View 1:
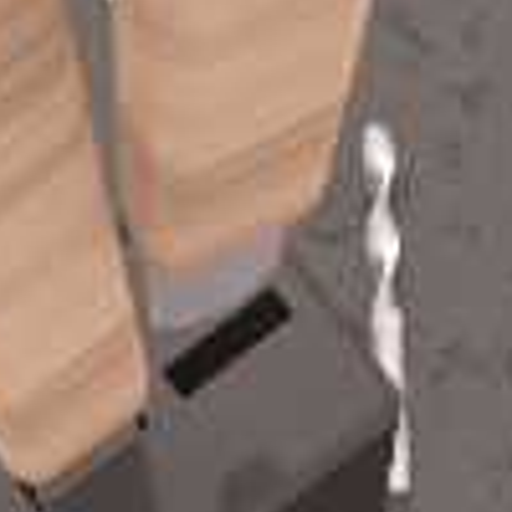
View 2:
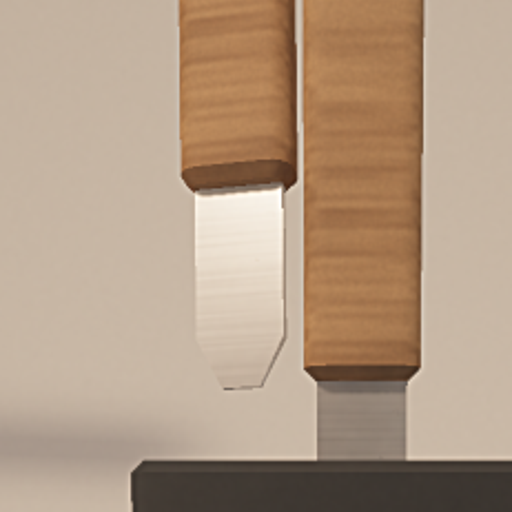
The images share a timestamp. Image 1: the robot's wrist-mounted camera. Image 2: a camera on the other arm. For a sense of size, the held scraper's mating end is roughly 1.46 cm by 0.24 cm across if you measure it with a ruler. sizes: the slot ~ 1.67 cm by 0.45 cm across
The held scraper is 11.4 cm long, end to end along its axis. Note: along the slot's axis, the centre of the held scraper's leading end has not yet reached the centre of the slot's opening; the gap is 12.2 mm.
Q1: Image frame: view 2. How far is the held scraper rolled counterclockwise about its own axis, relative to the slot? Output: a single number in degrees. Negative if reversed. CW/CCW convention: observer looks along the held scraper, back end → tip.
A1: -9.8

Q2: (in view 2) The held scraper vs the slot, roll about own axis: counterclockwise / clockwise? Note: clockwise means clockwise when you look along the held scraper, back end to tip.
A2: clockwise

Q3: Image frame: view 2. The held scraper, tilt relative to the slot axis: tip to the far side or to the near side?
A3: near side

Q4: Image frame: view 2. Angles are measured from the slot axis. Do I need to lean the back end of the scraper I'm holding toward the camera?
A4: Yes.

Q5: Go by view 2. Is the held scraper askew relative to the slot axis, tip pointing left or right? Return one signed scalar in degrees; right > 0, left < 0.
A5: 0.0

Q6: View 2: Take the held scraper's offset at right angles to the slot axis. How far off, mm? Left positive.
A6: -2.0 mm

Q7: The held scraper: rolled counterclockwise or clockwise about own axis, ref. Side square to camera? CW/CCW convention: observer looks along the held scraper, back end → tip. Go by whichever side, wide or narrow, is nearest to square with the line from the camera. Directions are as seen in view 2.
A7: clockwise
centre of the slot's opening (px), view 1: (227, 343)
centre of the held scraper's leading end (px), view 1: (209, 310)
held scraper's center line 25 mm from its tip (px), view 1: (218, 227)
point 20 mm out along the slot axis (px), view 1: (219, 268)
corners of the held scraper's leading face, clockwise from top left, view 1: (181, 318), (231, 292), (236, 302), (186, 328)
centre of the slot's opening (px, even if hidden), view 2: (230, 463)
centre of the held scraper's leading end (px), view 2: (242, 388)
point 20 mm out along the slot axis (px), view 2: (229, 338)
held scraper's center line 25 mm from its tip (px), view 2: (240, 236)
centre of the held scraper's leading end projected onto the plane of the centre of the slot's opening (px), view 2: (242, 463)
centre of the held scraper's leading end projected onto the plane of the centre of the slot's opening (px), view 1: (214, 353)
